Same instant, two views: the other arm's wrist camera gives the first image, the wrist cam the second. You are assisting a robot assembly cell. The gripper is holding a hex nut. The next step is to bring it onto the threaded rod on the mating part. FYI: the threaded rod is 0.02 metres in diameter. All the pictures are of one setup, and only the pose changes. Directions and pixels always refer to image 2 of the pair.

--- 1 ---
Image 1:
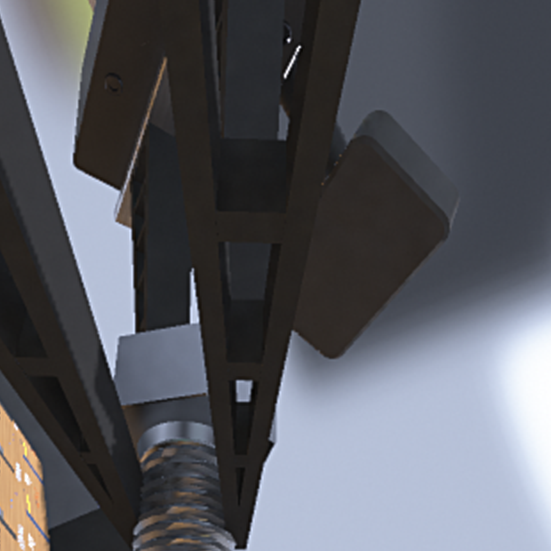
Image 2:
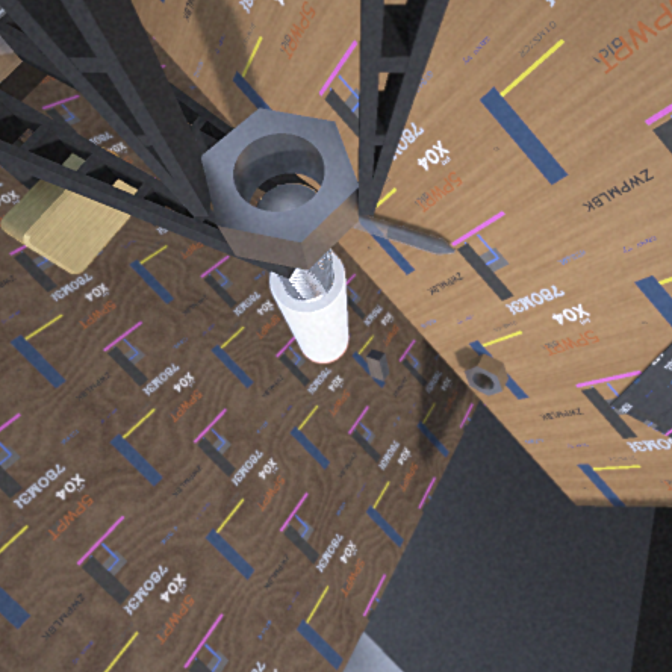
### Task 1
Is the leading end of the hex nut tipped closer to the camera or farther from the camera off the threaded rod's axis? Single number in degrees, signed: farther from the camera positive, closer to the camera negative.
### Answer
0.0
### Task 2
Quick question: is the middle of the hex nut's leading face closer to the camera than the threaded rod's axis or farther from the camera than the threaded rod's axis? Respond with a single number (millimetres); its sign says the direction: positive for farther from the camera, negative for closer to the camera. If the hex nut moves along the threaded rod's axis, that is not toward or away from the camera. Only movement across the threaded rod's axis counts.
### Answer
0

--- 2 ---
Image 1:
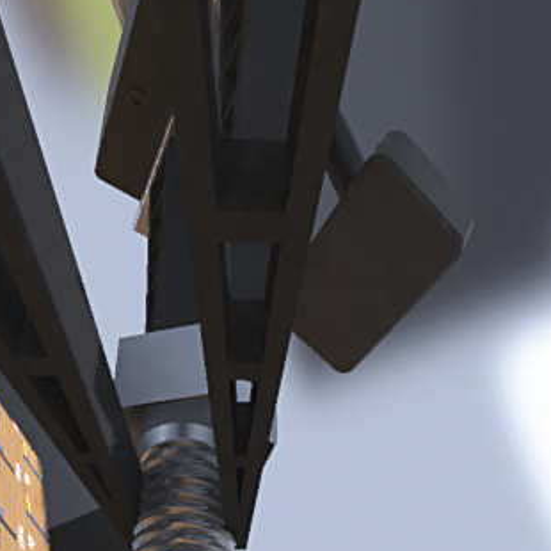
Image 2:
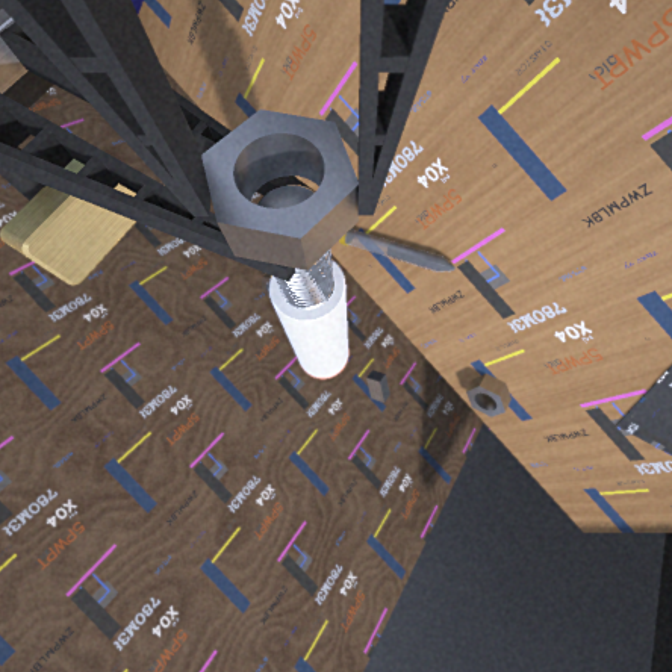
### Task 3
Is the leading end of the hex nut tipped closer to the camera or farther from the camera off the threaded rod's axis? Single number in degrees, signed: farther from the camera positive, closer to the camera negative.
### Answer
0.1
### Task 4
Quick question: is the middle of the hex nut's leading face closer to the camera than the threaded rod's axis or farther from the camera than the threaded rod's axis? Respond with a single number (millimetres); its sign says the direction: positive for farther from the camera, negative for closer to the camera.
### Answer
0
